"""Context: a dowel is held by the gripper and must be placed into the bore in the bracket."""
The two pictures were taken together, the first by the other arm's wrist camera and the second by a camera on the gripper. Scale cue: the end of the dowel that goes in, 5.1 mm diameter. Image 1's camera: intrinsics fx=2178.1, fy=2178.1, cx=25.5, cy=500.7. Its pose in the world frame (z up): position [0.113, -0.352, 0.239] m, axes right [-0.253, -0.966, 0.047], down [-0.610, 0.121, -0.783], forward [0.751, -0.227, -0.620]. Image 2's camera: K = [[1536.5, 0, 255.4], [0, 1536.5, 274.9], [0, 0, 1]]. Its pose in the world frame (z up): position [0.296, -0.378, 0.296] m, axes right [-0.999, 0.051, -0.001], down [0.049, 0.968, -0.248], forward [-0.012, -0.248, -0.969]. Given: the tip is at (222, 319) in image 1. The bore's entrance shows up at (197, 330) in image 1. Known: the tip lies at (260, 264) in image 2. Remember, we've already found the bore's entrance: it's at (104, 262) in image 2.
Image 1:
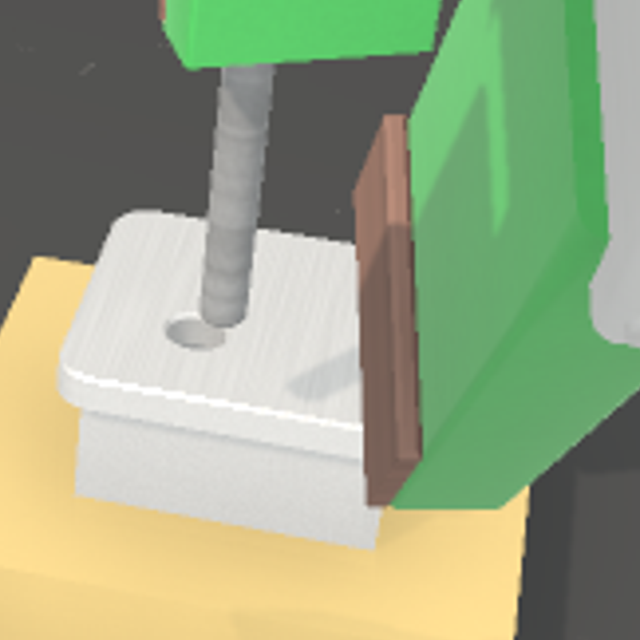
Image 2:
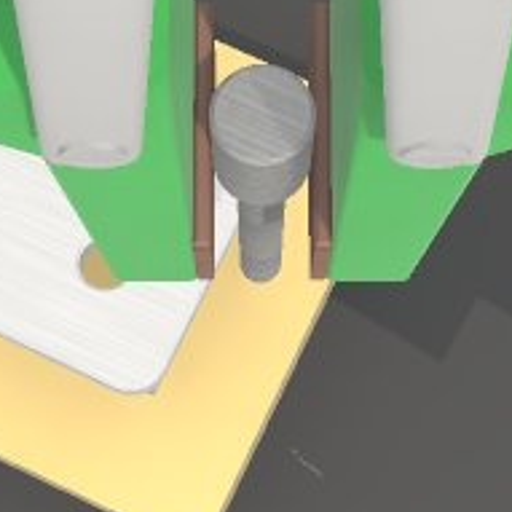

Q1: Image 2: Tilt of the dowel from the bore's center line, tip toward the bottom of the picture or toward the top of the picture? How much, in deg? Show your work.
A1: Tip at (260, 264)
50 mm back along its center line: (262, 136)
If it were straight, that would be at (261, 126)
The difference has a component of 9.3 px toward the bottom of the picture
At about 10.24 px/mm, that's 9.3 / 10.24 = 0.9 mm
Its tail end leans asin(0.9 / 50) = 1° that way, so its tip points toward the top of the picture
So: up, 1°
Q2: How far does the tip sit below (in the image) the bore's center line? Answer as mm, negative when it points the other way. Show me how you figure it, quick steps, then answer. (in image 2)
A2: Tip at (260, 264), bore at (104, 262)
Gap along the axis ≈ 15.8 mm
Pushed straight in, it lands at (260, 294)
Its miss has a component of 32.7 px toward the bottom of the picture
Scale that way ≈ 7.22 px/mm
Offset = 32.7 / 7.22 = 4.5 mm
So: 4.5
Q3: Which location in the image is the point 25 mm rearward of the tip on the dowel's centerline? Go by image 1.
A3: (243, 108)
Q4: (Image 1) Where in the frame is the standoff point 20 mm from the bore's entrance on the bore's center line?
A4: (214, 182)
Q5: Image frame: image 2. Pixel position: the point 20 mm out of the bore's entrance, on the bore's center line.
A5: (89, 220)
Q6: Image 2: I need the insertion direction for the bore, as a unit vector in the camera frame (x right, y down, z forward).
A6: [0.00, 0.25, 0.97]
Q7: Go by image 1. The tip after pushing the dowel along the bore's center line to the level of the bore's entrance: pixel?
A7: (207, 438)
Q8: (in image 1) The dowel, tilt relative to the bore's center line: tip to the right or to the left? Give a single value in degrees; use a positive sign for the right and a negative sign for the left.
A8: 1
